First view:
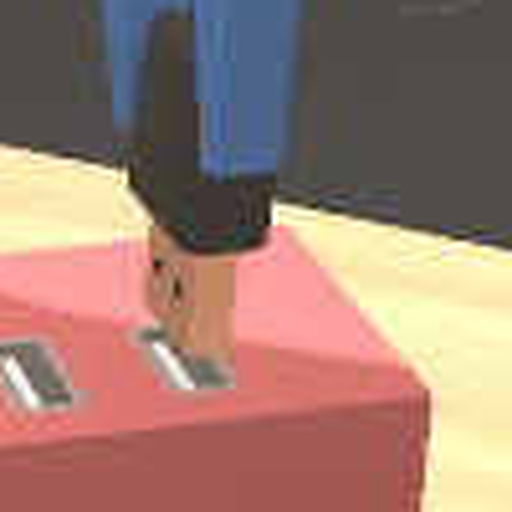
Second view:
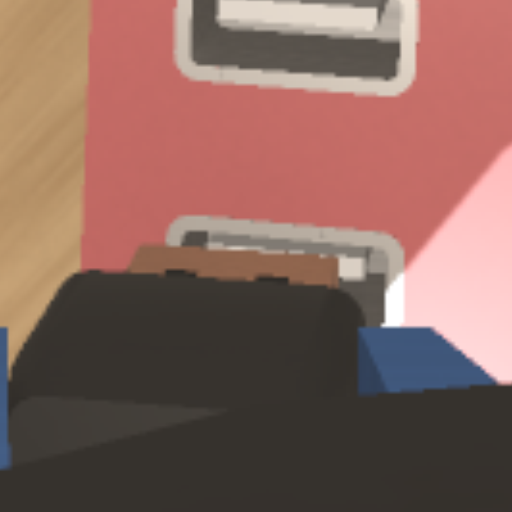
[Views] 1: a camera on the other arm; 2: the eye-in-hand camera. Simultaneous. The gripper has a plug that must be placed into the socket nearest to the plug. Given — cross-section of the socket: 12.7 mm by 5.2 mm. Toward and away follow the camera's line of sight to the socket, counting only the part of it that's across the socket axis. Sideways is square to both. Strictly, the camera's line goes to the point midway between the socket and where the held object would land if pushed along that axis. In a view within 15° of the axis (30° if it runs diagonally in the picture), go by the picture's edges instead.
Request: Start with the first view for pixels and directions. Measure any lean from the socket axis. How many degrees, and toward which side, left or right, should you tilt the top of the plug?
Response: 1.6 degrees, left
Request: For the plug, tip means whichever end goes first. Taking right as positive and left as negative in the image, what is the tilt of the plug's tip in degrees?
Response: -1.6°
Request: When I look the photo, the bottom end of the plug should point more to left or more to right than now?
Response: right
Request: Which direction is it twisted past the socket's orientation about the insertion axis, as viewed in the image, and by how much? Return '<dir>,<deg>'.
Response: counterclockwise,1.8
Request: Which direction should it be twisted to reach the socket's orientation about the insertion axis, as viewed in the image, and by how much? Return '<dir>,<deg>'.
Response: clockwise,1.8
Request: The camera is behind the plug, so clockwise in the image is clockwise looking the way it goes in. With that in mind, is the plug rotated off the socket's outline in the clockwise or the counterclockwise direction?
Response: It's rotated off in the counterclockwise direction.
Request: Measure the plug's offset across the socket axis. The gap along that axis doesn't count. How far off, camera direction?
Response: 2 mm too close to the camera.
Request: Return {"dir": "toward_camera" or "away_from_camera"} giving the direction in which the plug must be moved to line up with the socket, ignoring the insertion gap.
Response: {"dir": "away_from_camera"}
